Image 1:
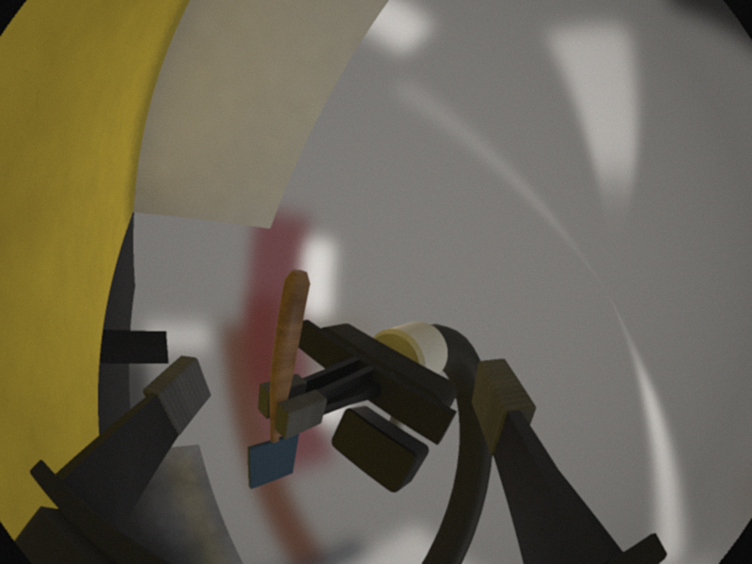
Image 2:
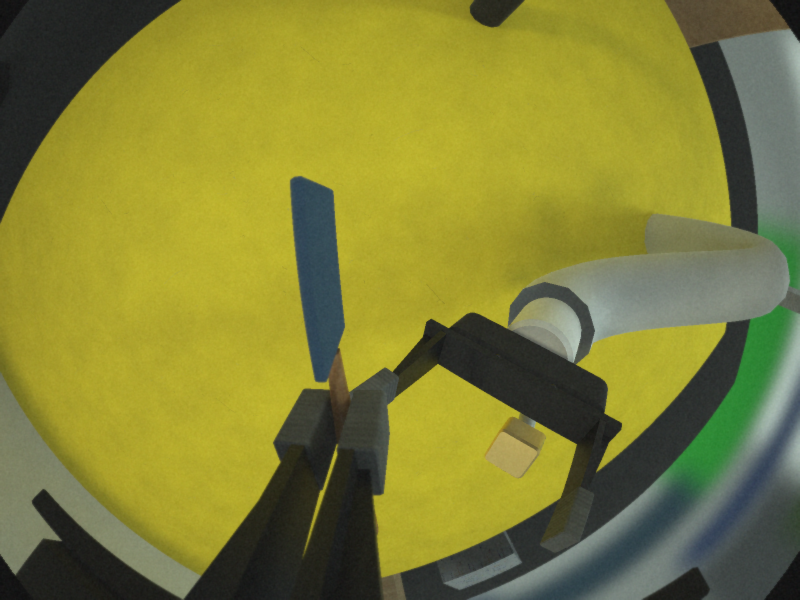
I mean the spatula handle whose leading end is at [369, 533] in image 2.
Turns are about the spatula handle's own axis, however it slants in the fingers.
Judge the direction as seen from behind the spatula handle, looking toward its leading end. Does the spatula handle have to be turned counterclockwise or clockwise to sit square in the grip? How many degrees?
clockwise, 5°

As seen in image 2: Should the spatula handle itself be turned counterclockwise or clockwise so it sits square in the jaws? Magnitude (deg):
clockwise, 5°
